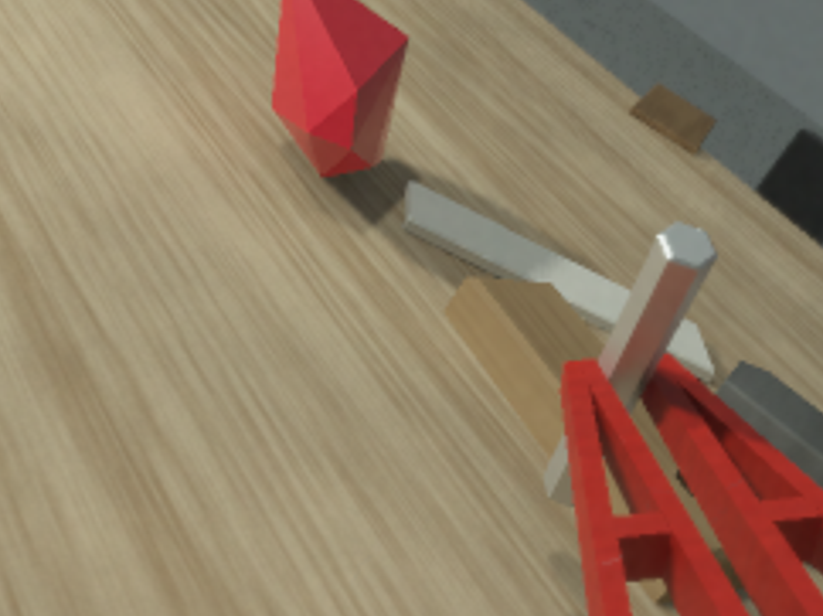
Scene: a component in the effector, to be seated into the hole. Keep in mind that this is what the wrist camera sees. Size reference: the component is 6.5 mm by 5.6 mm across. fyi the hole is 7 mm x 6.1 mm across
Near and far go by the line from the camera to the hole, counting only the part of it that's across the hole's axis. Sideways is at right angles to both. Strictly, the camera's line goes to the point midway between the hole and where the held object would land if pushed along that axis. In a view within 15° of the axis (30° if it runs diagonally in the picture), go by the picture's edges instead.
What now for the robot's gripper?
Tilt the component's tail end 3 degrees right and 31 degrees to the far side, pivoting on its tip. Twist it 15 degrees counterclockwise, as seen from its tail end. Move the component 14.2 mm right and 35.4 mm to the far side. Then push it straight in.
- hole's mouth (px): (694, 485)
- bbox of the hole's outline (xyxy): [676, 469, 711, 501]
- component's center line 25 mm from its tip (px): (606, 404)
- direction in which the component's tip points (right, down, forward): [-0.05, 0.71, 0.70]
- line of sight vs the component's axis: 28 degrees
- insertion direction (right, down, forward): [-0.44, 0.83, 0.34]
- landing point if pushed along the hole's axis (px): (549, 506)
